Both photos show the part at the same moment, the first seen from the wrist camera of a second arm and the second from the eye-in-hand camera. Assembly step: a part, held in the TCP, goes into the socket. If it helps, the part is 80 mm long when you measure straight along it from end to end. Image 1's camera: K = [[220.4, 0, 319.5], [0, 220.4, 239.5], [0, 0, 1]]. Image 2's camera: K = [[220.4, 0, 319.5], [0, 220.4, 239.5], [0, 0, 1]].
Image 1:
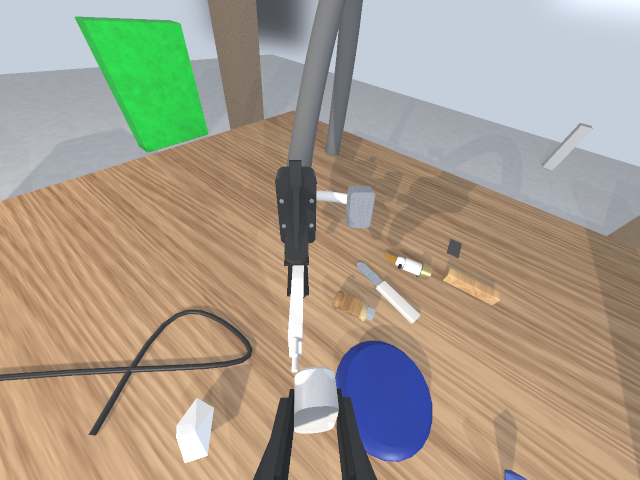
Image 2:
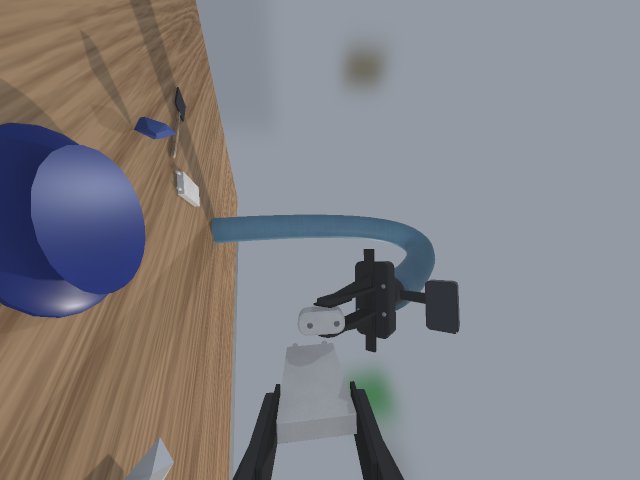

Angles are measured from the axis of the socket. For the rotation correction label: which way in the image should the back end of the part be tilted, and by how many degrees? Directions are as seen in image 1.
Left, 2°

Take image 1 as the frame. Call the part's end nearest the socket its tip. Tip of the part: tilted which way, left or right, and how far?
2° to the left

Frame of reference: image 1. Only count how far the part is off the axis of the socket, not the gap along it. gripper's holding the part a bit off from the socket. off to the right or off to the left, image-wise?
to the left

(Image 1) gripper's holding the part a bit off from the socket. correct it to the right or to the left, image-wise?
to the right

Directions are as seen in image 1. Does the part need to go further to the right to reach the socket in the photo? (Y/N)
Y

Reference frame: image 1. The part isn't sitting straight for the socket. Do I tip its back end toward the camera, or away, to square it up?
Away

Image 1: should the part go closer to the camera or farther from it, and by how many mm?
closer to the camera, 11 mm
